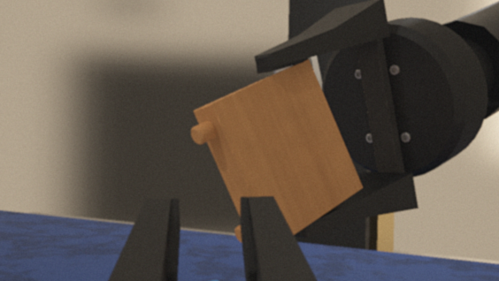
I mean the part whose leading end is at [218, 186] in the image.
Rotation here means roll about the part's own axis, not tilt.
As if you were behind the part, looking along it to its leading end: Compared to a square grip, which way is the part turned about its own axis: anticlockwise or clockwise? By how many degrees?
Clockwise, 10 degrees
